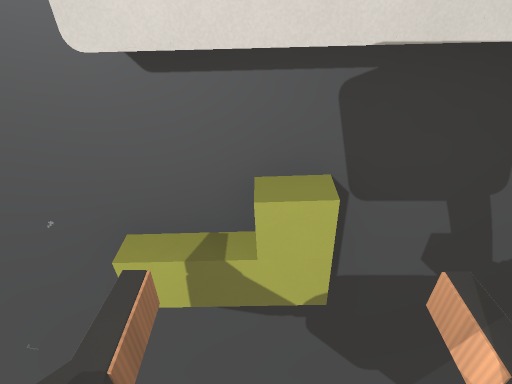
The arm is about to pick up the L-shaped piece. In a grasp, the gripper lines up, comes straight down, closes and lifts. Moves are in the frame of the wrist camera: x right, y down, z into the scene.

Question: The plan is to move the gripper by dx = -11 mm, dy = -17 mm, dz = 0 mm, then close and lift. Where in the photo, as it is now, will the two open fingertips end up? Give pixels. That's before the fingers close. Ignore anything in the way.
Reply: (120, 232) and (396, 232)

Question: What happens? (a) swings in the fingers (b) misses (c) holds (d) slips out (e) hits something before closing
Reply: b

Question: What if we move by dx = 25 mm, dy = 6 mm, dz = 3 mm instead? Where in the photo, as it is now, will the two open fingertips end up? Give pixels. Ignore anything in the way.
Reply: (237, 303) and (507, 304)

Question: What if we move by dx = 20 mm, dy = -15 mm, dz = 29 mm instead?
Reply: (229, 227) and (442, 228)
